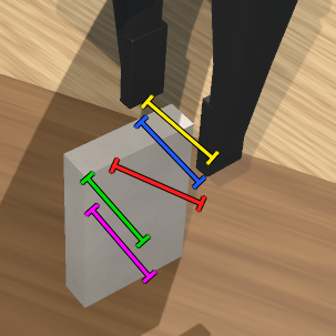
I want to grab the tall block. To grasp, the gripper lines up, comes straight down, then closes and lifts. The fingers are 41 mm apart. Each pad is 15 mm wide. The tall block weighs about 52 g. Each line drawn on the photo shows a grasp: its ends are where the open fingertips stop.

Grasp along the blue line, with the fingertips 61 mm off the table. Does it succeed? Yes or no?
Yes
